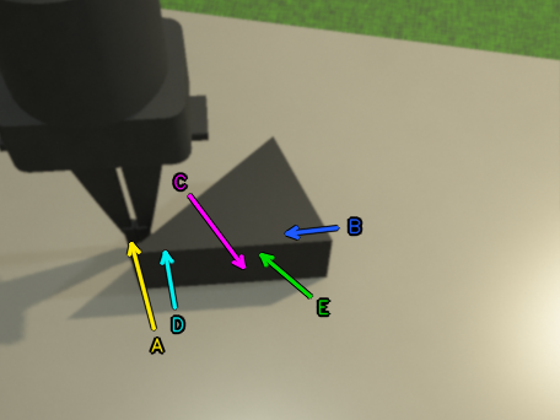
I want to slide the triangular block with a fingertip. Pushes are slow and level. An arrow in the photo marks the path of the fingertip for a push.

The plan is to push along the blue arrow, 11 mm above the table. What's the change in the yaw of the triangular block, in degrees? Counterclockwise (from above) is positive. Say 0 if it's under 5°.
0

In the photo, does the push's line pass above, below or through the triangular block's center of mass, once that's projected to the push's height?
Through it

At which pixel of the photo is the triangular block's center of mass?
(246, 228)

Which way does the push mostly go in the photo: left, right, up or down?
left
